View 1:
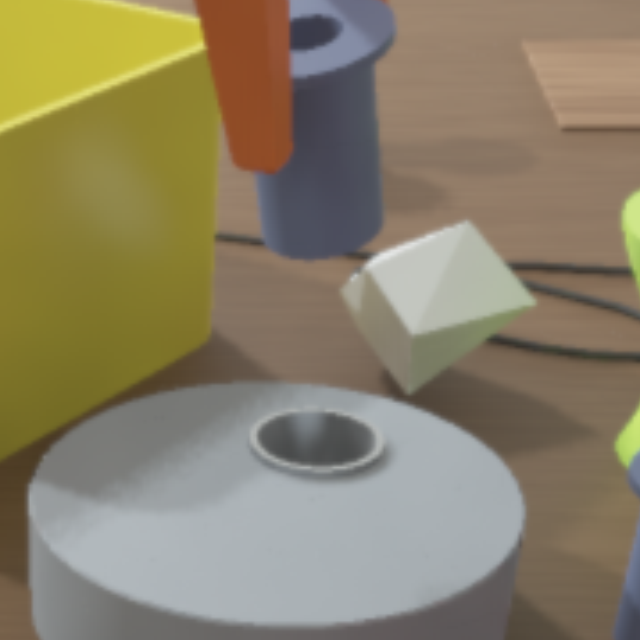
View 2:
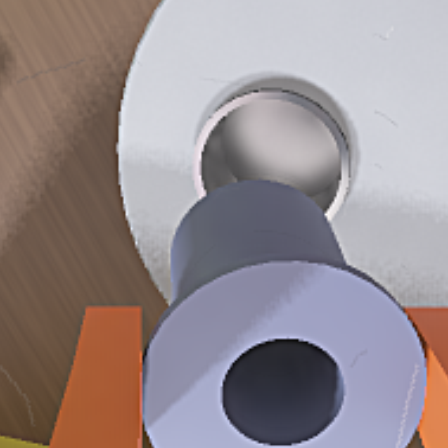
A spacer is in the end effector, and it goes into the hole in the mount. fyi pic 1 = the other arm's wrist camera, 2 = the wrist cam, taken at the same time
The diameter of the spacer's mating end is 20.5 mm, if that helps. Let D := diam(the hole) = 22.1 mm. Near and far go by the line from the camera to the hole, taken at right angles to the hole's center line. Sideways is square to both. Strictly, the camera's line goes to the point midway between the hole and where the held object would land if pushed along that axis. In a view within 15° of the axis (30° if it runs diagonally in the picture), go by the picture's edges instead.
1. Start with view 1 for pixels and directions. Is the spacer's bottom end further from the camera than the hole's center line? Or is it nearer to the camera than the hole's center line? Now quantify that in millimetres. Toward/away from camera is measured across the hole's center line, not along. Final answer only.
Nearer, 2.2 mm

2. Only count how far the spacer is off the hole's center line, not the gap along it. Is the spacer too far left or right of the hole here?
left

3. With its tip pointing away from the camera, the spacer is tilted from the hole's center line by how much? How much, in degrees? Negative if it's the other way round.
+10

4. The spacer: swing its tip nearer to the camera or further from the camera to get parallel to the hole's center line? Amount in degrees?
Nearer, 10°

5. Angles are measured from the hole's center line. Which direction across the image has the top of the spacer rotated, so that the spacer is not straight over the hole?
Left

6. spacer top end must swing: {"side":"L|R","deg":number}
{"side":"R","deg":9}
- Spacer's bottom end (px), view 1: [322, 226]
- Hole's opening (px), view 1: [316, 438]
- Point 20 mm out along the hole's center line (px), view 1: [326, 336]
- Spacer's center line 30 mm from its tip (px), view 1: [306, 54]
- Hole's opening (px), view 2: [270, 169]
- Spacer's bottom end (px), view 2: [253, 258]
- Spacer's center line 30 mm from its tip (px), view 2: [279, 376]
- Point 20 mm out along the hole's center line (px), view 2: [252, 203]
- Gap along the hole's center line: 40.6 mm
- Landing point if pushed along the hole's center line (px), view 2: [288, 178]
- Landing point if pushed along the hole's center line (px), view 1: [303, 443]
